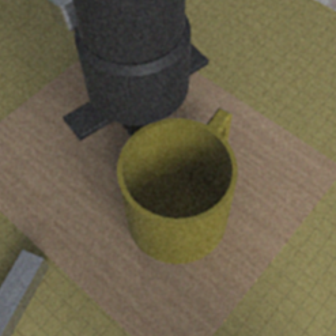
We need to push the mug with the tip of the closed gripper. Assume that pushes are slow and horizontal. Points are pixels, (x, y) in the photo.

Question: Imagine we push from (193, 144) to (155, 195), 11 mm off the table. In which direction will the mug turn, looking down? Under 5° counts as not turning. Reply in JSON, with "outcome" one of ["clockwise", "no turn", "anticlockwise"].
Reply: {"outcome": "anticlockwise"}
